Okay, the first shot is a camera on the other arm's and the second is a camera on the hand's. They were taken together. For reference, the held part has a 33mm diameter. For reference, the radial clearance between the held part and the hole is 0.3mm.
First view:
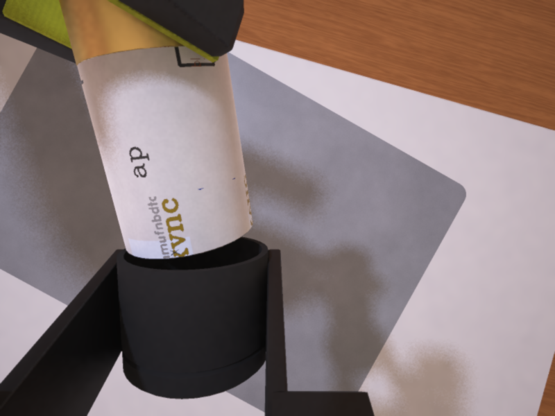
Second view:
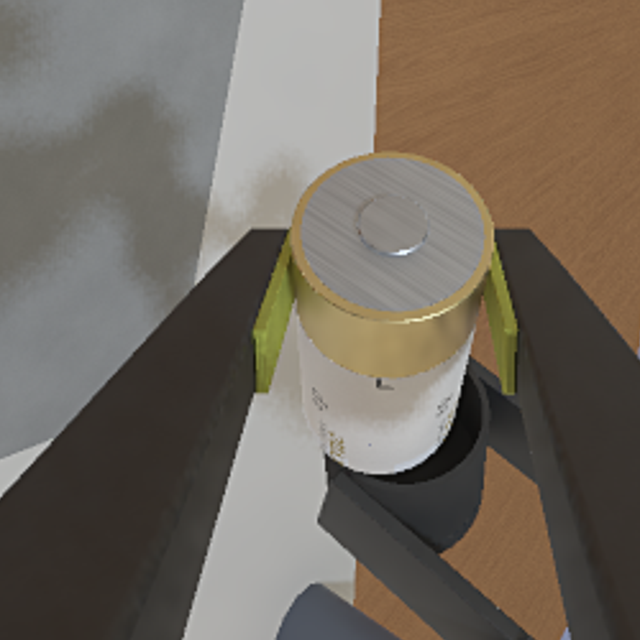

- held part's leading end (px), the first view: [191, 232]
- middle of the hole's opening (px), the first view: [195, 249]
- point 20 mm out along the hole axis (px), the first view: [193, 169]
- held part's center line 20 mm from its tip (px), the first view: [176, 157]
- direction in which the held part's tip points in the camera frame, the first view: [0.13, 0.95, 0.28]
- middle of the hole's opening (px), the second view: [405, 408]
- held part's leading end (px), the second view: [379, 393]
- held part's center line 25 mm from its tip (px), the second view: [384, 336]
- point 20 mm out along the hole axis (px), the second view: [405, 347]
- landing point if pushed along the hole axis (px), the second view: [379, 402]
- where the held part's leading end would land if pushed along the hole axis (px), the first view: [192, 244]
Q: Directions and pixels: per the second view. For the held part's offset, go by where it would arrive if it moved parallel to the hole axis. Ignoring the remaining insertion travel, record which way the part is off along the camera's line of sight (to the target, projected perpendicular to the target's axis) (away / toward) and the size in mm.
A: Away, 1.4 mm
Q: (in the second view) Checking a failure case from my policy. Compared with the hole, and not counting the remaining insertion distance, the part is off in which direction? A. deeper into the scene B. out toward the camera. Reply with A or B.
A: A
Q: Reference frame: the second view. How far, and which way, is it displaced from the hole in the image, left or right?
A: 5.5 mm left
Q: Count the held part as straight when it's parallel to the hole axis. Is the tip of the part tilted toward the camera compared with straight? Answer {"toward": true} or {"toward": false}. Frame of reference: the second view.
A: {"toward": false}
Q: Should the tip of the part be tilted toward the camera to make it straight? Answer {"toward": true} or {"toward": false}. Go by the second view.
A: {"toward": true}
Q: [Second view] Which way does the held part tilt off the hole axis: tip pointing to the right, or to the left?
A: left
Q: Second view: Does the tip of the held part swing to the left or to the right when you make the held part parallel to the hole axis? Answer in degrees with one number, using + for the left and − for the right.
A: -3.1
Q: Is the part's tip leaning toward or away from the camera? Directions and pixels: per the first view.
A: It's leaning away from the camera.
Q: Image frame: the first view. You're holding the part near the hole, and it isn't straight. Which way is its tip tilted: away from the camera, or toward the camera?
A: away
